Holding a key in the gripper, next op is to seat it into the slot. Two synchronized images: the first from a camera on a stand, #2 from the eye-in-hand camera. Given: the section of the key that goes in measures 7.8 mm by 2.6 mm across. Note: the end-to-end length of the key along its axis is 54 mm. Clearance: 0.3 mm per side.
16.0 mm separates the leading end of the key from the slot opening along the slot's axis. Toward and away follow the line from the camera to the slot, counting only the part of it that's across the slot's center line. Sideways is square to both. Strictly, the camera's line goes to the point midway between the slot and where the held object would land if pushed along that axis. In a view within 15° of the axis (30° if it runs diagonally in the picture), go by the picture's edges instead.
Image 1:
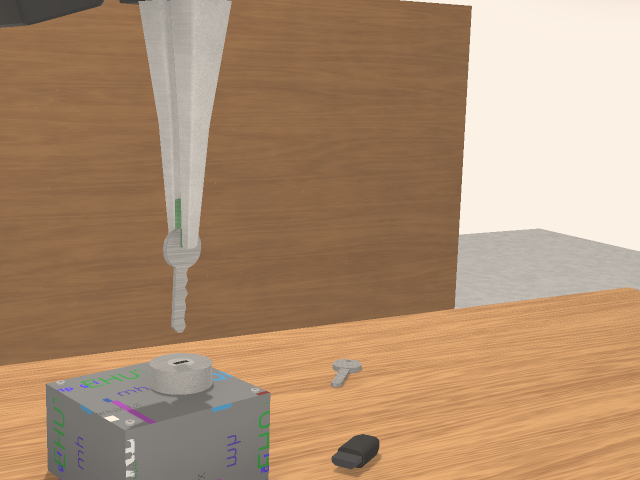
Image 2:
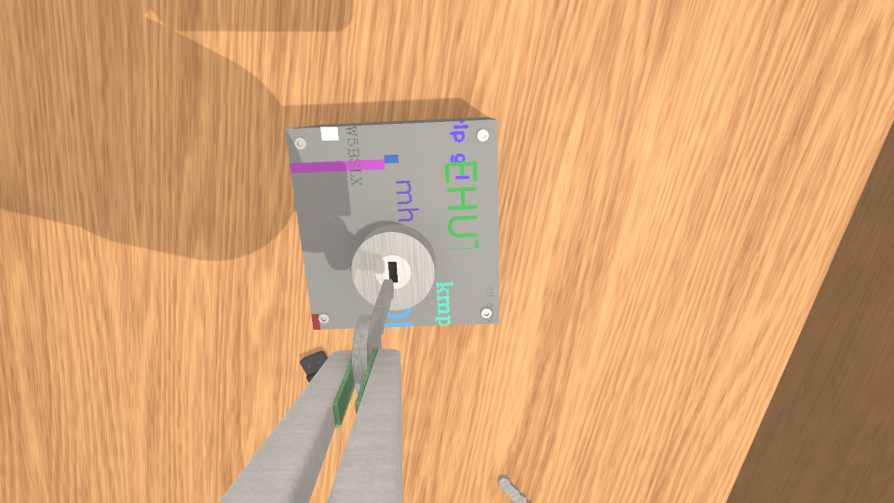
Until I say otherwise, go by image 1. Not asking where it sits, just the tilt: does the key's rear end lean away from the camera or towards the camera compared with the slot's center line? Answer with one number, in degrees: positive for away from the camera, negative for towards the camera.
1
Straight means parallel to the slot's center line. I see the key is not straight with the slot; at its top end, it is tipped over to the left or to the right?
It is tipped to the right.
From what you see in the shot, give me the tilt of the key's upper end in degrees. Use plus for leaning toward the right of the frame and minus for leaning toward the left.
2°
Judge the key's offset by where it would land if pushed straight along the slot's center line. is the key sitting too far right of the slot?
no
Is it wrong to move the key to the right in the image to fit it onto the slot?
No
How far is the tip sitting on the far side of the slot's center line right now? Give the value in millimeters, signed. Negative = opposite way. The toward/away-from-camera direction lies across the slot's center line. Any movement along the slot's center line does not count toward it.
0.5
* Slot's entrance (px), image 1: (180, 362)
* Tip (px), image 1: (178, 332)
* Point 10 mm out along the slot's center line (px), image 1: (180, 343)
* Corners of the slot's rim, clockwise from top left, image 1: (172, 363), (185, 360), (189, 361), (175, 364)
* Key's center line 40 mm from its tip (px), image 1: (182, 255)
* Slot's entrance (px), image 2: (393, 272)
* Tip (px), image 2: (389, 286)
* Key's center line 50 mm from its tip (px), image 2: (363, 367)
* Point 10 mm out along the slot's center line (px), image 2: (389, 281)
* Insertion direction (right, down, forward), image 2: [0.01, -0.30, 0.96]
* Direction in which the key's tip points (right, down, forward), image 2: [0.01, -0.34, 0.94]
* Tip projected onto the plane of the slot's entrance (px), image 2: (395, 270)
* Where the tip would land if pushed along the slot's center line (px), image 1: (178, 362)
